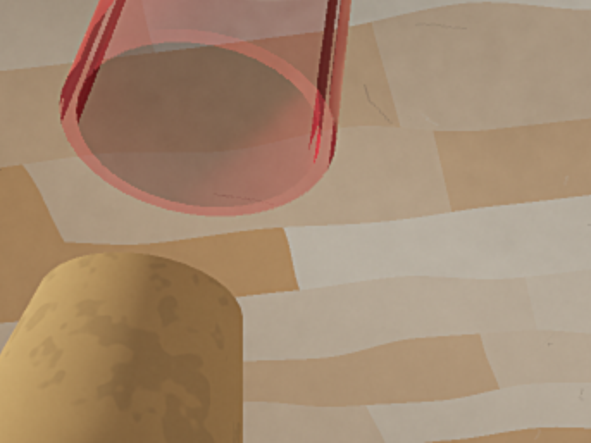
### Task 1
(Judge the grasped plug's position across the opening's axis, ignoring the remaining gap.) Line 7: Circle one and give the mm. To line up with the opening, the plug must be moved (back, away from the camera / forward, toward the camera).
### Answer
Forward, toward the camera, 6.3 mm
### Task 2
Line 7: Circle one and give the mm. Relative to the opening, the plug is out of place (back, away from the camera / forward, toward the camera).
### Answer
Back, away from the camera, 6.3 mm
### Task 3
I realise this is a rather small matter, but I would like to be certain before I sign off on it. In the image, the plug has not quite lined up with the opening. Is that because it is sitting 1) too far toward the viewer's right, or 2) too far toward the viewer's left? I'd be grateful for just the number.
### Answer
2
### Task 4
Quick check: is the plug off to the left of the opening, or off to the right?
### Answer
It's off to the left.
